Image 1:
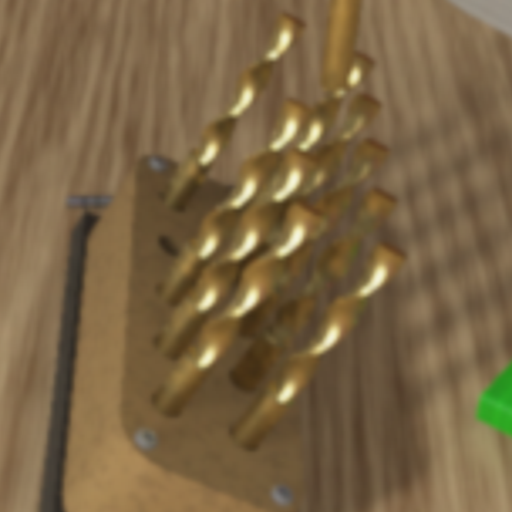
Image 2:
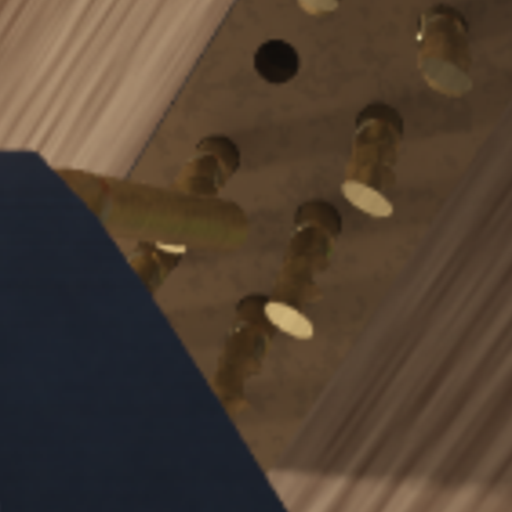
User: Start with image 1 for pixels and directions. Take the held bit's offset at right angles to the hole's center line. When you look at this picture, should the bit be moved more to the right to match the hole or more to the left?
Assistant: left
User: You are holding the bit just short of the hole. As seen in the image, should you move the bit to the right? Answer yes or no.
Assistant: No
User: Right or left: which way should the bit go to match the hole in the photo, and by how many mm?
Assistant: Left, 9.1 mm
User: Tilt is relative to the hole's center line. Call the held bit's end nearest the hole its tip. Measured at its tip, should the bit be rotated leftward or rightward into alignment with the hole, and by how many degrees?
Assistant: Leftward, 26°
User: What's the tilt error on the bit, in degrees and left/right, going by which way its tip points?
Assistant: 26° right
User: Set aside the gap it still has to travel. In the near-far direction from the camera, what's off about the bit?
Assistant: It's too near the camera.
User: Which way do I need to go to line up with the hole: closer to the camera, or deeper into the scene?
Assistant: Deeper into the scene.
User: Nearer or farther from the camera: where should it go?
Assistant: farther
